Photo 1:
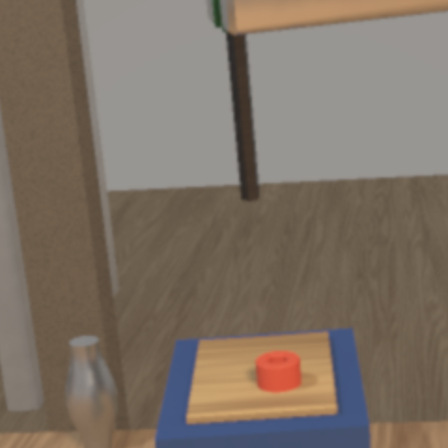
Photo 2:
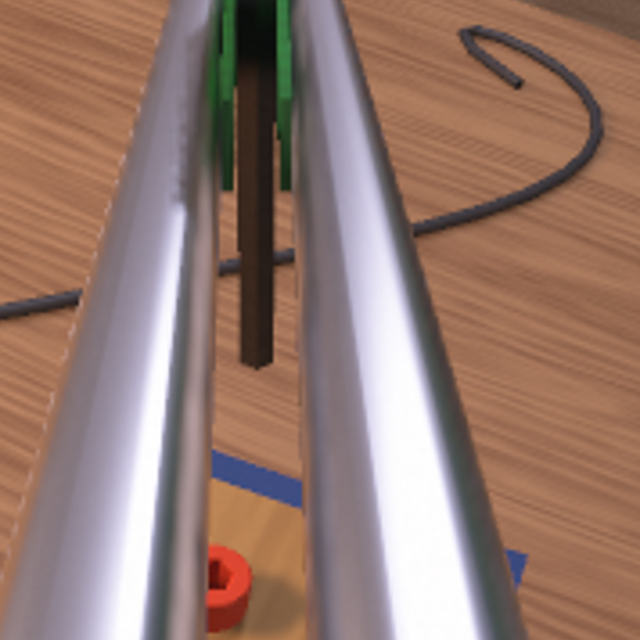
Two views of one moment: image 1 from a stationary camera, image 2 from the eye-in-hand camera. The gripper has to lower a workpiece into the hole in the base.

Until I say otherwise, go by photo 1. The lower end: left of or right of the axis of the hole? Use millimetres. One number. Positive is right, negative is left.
-3.4

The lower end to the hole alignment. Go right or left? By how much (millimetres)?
3.4 mm right

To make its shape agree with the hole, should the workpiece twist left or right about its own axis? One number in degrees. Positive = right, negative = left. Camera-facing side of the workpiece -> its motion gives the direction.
-20.1

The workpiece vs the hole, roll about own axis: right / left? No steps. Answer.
Right

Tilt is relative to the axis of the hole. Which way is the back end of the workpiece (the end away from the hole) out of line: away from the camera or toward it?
Toward it

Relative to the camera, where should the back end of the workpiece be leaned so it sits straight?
Away from the camera
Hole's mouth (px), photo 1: [277, 358]
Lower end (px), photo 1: [250, 198]
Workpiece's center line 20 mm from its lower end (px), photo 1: [243, 117]
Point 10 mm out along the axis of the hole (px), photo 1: [274, 320]
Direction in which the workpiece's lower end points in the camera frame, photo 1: [0.07, 0.89, 0.45]
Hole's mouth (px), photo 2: [213, 574]
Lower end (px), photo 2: [256, 358]
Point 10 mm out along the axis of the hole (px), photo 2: [220, 531]
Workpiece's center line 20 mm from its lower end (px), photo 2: [256, 229]
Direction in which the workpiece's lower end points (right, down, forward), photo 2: [0.00, 0.87, 0.49]
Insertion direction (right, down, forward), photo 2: [-0.11, 0.84, 0.53]
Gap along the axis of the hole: 41.2 mm
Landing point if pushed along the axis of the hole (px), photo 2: [223, 557]
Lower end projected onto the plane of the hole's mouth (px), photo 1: [263, 359]

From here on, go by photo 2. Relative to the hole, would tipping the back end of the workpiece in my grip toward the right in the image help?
Yes

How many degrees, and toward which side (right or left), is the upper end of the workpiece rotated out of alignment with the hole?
6.8° to the left
